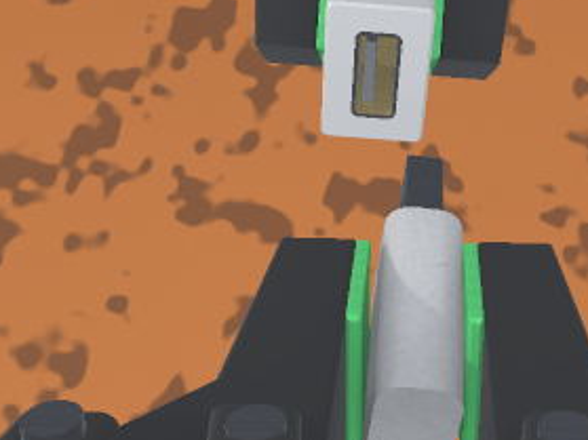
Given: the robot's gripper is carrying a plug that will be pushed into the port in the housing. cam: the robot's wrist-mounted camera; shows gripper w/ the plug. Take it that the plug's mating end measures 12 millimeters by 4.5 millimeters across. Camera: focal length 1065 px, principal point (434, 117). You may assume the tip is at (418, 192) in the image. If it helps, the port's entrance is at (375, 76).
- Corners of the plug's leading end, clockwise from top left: (407, 153), (443, 157), (429, 229), (394, 224)
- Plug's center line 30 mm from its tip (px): (413, 380)
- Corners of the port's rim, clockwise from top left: (359, 34), (398, 37), (391, 115), (354, 113)
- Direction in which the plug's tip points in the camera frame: [0.01, -0.59, 0.80]
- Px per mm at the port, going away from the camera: 6.3
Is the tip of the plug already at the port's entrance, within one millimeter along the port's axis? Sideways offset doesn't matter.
No
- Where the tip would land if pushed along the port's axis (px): (420, 131)
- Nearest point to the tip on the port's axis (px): (370, 134)
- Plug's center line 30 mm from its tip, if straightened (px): (413, 380)
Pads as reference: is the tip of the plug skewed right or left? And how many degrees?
Right, 0.1°
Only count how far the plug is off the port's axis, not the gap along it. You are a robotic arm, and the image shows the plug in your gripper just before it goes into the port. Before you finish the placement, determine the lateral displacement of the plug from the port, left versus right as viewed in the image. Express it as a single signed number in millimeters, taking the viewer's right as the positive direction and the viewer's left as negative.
+6.3 mm
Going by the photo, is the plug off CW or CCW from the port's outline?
It's off 3.3° CW.
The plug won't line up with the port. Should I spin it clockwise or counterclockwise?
Spin it 3.3° counterclockwise.
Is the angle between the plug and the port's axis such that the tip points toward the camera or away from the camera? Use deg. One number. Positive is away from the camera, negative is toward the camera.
0.0
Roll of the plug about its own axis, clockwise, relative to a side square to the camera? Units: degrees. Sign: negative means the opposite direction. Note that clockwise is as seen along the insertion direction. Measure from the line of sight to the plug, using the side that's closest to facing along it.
7.0
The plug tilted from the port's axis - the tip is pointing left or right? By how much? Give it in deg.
Right, 0.1°
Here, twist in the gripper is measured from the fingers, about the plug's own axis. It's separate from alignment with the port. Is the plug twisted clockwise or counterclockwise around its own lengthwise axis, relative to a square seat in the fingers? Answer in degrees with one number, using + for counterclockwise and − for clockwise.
-7.1
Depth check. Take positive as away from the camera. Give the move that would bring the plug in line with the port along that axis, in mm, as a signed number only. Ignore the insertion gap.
-8.7
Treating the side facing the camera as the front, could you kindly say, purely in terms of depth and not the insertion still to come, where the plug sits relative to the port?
Behind it
